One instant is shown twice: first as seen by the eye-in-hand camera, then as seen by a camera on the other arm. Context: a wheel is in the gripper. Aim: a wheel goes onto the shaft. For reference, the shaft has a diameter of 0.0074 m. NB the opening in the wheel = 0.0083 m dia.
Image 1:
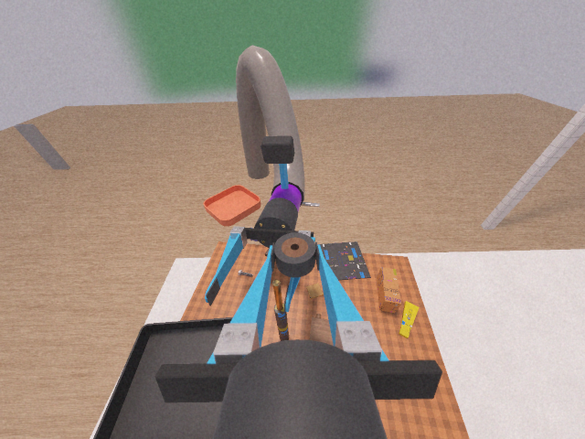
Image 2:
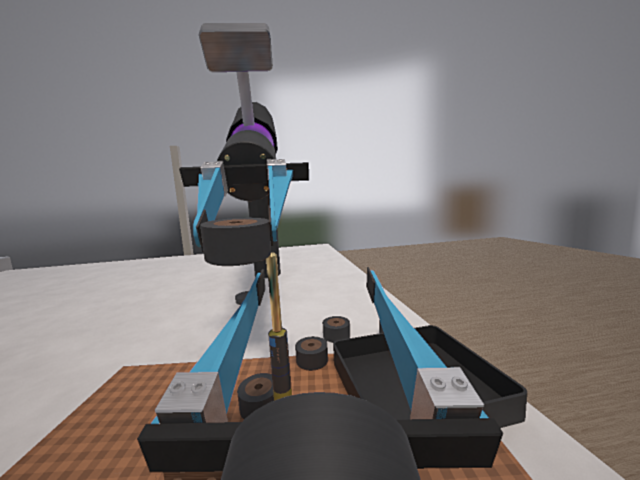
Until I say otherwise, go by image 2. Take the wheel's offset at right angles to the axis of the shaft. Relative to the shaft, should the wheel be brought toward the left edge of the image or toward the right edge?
It should be brought toward the right edge.

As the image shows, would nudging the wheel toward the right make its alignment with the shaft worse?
No

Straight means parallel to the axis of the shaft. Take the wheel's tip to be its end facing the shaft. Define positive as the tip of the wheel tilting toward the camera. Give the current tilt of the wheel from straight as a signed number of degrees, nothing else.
-4

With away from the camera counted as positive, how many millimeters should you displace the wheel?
19.1 mm

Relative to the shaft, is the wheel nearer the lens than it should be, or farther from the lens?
Nearer

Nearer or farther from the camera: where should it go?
farther
